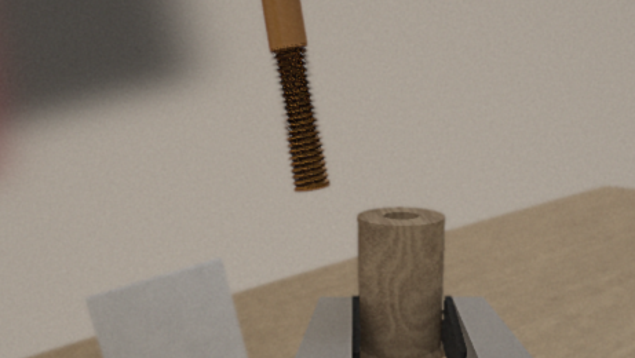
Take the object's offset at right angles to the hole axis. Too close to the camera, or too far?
Too close.

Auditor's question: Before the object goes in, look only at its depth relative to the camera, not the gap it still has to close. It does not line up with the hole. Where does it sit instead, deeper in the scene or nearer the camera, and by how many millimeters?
Nearer the camera, 26.5 mm

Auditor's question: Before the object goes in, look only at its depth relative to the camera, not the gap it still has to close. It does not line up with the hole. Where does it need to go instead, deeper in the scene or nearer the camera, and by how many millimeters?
Deeper in the scene, 26.5 mm

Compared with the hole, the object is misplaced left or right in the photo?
Left

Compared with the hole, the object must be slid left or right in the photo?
Right

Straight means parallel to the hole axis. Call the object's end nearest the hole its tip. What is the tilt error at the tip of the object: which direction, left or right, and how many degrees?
Right, 8°

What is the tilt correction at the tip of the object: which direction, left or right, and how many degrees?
Left, 8°
